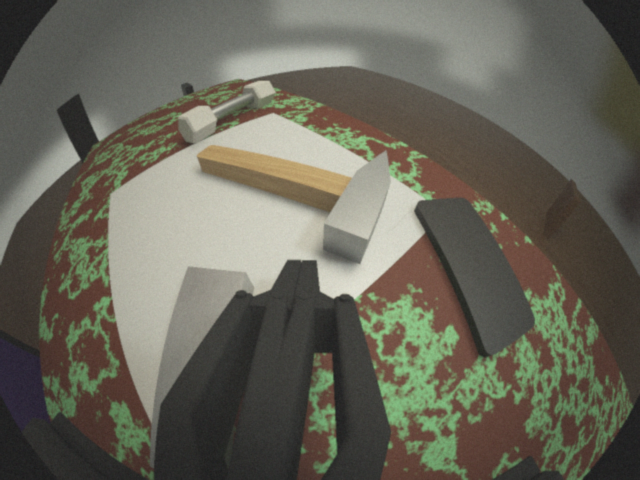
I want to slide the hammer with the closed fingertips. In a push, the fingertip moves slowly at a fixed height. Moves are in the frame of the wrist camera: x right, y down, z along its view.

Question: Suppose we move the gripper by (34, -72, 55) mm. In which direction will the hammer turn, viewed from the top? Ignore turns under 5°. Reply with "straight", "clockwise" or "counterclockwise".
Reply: clockwise
